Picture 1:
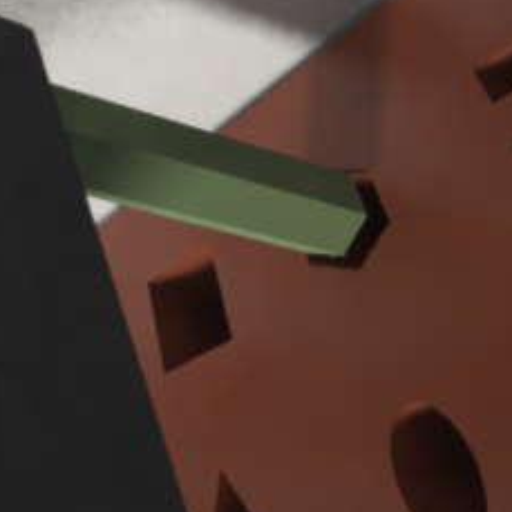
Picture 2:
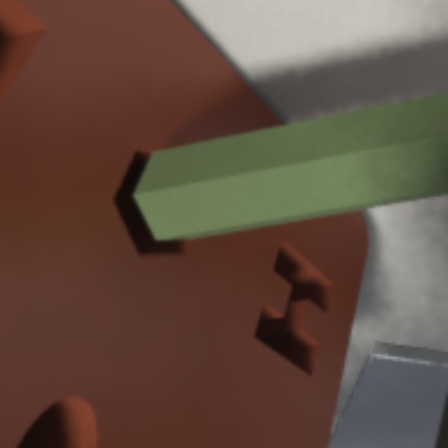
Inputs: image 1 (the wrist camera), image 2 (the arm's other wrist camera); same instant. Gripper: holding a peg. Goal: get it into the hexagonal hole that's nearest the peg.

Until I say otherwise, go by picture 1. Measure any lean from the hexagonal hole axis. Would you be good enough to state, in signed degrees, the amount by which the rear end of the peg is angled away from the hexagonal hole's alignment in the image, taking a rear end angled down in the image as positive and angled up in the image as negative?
+2°

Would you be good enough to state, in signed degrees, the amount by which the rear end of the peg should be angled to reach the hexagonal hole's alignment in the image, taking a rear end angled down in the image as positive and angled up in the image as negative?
-2°
